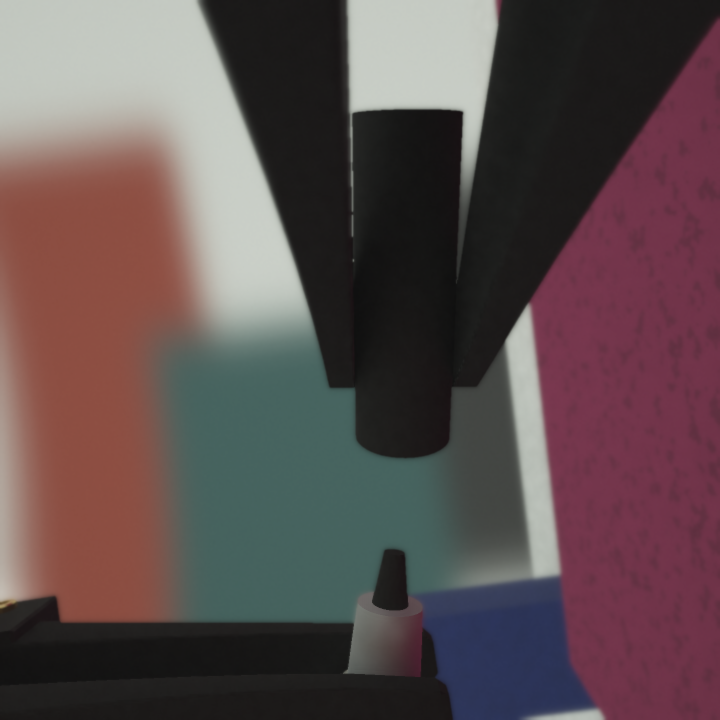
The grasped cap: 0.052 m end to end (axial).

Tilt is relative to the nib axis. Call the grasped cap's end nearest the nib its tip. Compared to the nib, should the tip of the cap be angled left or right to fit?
Left.
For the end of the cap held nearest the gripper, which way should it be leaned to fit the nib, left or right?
right
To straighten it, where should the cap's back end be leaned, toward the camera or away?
It should be leaned away from the camera.
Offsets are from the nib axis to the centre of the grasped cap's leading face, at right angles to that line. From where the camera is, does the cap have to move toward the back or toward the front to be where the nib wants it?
front
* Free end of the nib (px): (394, 551)
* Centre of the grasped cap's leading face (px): (402, 437)
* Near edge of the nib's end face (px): (394, 555)
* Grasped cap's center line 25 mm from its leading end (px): (404, 294)
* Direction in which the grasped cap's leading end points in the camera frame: [0.01, 0.95, 0.32]
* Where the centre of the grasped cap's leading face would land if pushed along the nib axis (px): (392, 547)
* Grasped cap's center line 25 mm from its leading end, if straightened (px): (414, 292)
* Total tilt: 19.9°
